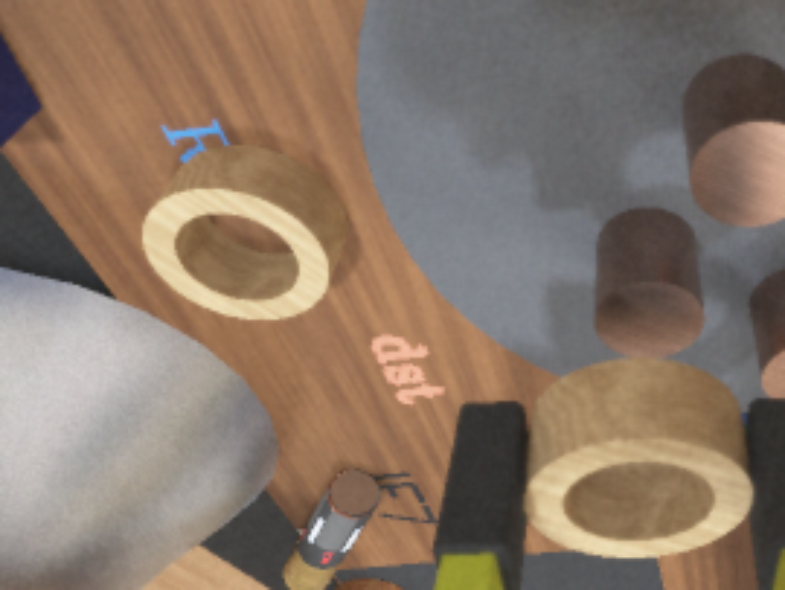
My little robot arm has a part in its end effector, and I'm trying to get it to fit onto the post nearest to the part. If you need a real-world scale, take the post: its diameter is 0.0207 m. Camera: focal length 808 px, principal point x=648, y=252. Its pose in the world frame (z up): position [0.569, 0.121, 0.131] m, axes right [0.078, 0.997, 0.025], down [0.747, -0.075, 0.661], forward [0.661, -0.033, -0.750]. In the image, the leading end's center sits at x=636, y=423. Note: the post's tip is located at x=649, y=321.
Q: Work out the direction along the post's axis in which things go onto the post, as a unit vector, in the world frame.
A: [0.00, 0.00, -1.00]

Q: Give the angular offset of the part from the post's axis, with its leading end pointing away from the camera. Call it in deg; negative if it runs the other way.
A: -2

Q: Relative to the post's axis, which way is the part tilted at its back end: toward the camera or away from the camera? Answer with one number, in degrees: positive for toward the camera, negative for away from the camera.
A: -2

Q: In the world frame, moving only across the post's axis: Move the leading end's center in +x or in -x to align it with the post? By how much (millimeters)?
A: +x, 3.9 mm

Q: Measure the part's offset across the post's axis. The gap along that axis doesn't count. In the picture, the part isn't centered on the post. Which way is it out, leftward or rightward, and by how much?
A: Leftward, 2.7 mm

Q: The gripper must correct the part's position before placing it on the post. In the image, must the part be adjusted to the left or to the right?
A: To the right

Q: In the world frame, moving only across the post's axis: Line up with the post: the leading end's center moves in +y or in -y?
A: +y

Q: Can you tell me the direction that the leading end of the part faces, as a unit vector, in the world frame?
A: [-0.03, -0.01, -1.00]

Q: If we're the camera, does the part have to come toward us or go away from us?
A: away from us

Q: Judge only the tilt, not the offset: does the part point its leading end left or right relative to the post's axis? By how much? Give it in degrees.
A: left, 1 degree

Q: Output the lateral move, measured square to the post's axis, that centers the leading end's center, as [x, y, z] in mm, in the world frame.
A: [3.9, 2.5, 0.0]

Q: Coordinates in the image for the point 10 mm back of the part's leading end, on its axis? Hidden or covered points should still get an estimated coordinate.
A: x=638, y=479

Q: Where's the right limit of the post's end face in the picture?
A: x=704, y=320

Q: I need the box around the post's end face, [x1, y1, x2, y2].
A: [593, 281, 704, 358]

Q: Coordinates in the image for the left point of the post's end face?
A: x=593, y=323

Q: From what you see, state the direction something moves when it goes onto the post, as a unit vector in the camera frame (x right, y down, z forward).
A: [-0.03, -0.66, 0.75]

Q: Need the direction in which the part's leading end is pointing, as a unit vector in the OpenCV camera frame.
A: [-0.04, -0.68, 0.73]

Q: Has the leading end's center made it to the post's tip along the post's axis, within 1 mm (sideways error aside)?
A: no

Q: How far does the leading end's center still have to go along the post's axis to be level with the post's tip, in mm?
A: 25.9 mm

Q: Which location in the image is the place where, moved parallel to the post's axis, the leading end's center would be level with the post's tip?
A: x=634, y=308

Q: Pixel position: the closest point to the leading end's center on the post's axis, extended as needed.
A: x=653, y=437

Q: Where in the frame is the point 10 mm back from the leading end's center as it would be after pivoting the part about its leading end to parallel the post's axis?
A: x=637, y=478

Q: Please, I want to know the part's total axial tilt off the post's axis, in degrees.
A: 2 degrees
